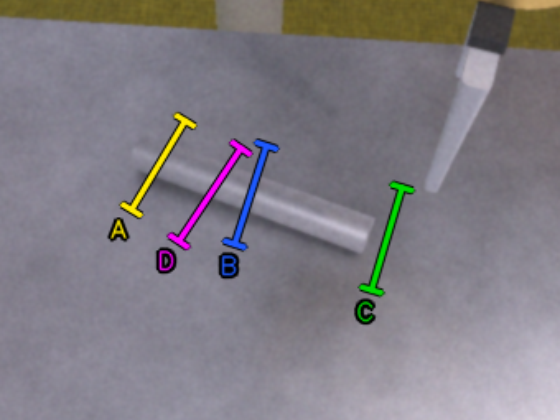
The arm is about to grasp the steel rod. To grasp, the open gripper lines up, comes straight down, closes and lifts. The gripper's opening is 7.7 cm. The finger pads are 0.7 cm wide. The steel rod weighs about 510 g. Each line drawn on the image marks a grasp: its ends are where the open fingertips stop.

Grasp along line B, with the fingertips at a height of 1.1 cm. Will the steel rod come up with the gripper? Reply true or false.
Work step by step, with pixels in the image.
Open fingertips: (234, 244) and (266, 145)
Way in: clear.
The fingers overlap it by 1.2 cm from their tips.
Width at the pads: 2.3 cm
Once gripped, the pads press on it about 10° from head-on.
Weight: about 510 g
Center of mass: (250, 192), 0.1 cm horizontally from the middle of where it's gripped
The pads can hold that.
Answer: true
